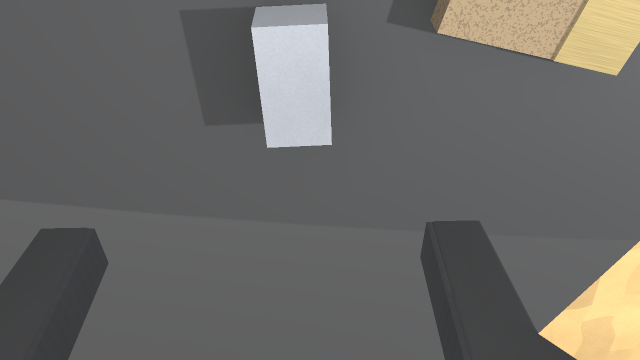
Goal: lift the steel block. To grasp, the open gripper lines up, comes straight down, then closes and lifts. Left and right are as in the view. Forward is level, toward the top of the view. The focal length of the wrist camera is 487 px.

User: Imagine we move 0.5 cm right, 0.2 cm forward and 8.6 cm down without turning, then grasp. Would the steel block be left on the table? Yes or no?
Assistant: Yes
